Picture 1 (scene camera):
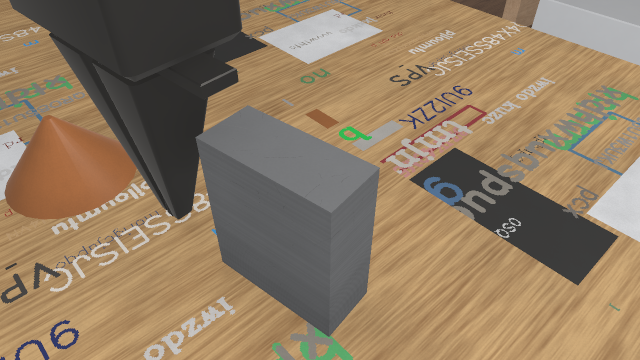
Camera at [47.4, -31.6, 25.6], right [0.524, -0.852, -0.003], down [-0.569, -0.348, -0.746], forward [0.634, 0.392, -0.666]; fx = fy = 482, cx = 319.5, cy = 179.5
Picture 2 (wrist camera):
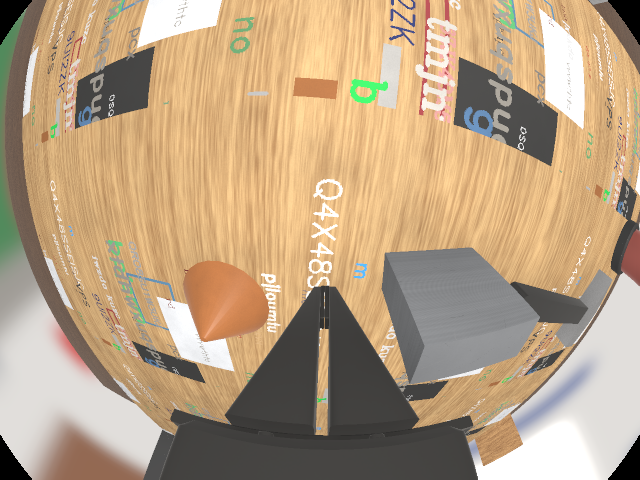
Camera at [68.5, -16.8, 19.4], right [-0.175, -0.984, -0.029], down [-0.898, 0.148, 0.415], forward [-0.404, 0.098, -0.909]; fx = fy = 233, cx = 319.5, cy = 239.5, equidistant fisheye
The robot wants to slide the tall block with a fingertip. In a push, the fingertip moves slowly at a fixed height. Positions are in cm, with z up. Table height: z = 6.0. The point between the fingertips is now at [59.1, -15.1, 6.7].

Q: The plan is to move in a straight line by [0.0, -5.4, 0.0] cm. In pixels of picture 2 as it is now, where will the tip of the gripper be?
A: [403, 279]

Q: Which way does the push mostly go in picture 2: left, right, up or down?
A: right

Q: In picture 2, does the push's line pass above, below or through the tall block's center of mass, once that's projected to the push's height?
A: Through it

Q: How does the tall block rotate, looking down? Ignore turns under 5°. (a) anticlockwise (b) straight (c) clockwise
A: b

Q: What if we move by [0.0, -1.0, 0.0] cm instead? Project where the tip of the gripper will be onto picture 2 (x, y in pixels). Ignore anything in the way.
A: [339, 289]

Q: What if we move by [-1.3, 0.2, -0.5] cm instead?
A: [325, 301]
